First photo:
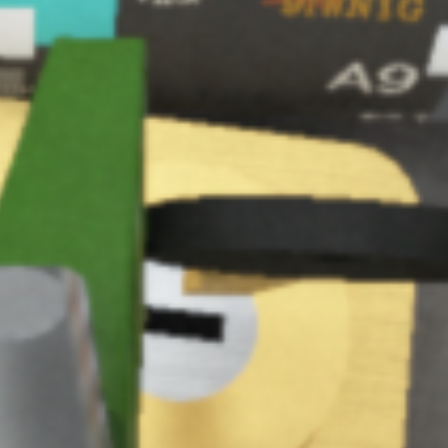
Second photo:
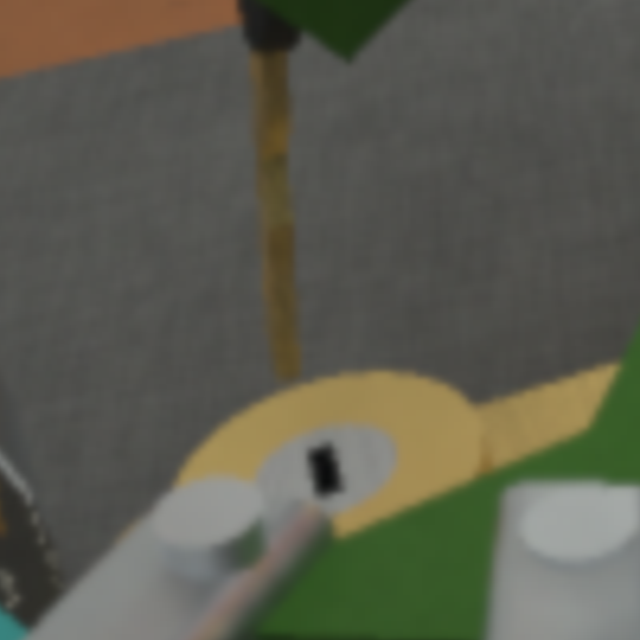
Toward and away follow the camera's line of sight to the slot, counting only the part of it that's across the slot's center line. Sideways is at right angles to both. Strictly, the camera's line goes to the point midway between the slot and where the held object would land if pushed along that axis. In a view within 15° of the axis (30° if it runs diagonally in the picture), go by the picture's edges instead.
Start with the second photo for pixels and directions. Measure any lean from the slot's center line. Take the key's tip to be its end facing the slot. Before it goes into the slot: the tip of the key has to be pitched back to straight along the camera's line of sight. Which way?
Away from the lens

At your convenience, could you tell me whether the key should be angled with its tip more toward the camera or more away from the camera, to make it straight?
Away

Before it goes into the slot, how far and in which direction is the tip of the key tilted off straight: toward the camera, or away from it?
7° toward the camera

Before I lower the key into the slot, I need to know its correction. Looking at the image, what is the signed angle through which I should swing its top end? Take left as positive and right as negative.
13°

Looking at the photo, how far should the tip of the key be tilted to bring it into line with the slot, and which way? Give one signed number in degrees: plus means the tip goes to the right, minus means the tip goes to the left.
13°

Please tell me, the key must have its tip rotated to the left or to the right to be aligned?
To the right.

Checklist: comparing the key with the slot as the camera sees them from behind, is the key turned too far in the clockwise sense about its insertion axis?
No

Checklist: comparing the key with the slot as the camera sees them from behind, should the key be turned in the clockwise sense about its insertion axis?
Yes
